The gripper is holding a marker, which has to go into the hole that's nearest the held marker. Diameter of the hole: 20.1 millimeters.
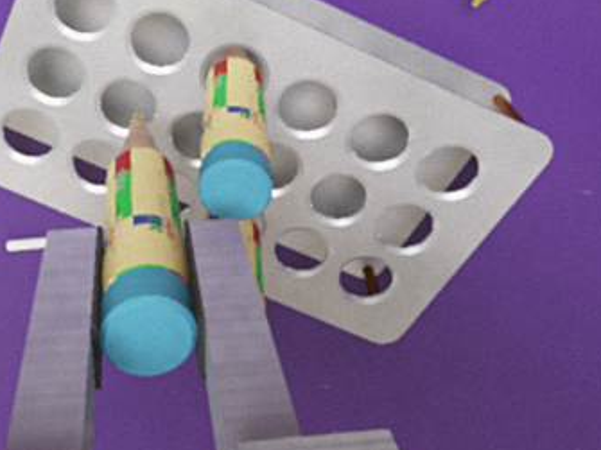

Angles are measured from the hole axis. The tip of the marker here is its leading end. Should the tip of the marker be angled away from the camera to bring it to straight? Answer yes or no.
no
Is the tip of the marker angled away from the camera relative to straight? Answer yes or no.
yes
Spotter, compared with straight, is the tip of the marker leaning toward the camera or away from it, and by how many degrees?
Away from the camera, 8°
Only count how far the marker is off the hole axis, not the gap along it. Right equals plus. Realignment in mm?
-4.0 mm
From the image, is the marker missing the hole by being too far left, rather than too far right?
No
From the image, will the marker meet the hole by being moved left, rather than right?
Yes
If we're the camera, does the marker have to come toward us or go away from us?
away from us
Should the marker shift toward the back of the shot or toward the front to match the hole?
Toward the back
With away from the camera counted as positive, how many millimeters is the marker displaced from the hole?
-3.4 mm
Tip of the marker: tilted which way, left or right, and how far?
7° to the left
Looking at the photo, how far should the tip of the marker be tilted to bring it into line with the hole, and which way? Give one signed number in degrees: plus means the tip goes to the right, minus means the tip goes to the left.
7°
